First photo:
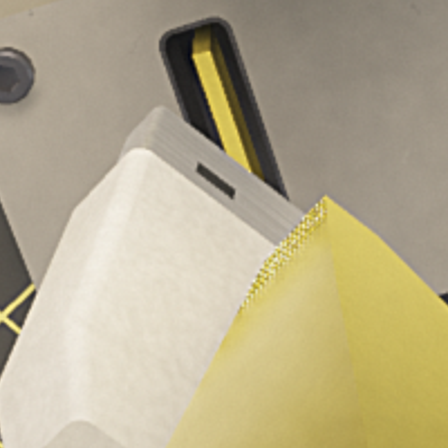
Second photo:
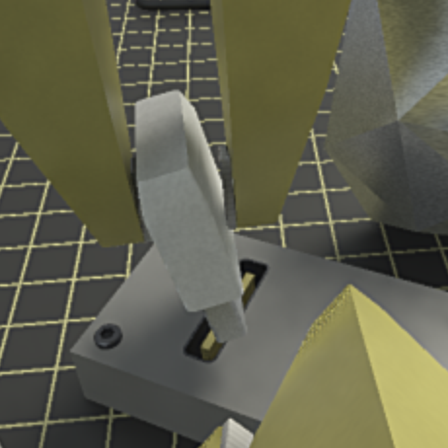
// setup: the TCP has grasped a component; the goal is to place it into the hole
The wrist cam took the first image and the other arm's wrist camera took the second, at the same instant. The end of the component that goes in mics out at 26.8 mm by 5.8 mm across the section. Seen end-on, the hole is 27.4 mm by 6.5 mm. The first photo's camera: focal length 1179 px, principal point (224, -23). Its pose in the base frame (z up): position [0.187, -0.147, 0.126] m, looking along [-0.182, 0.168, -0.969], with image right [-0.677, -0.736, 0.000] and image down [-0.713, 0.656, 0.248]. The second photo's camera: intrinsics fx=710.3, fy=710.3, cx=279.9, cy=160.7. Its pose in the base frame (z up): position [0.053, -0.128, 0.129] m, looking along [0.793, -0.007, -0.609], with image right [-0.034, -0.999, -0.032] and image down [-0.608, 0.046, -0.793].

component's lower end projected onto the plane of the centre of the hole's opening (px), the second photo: (227, 316)

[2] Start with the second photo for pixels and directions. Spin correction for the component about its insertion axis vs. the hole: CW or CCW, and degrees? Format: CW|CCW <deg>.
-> CW 33

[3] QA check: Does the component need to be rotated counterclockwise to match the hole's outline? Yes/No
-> No
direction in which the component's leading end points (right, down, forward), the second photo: [0.22, 0.76, 0.61]
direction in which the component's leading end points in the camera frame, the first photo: [0.13, -0.38, 0.92]
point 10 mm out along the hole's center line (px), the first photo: (235, 194)
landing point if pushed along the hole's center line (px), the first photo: (250, 169)
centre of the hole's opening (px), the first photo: (234, 152)
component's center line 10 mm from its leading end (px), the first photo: (240, 271)
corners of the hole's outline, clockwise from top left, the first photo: (160, 37), (223, 18), (304, 261), (244, 278)
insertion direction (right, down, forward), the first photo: [0.00, -0.25, 0.97]

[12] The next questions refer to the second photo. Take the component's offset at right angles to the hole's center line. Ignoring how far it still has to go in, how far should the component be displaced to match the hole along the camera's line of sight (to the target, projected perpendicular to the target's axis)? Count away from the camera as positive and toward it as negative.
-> +2.5 mm

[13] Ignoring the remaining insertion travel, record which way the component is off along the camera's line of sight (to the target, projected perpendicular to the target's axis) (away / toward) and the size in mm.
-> Toward, 2.5 mm
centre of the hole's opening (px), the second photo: (228, 306)
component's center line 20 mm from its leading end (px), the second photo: (194, 215)
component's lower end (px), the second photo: (224, 287)

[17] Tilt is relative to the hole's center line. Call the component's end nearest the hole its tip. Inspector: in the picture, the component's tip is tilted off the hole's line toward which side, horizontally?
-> Right
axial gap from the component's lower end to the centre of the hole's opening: 8.6 mm
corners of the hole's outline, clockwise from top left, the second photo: (242, 258), (269, 266), (212, 362), (182, 352)
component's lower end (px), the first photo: (252, 206)
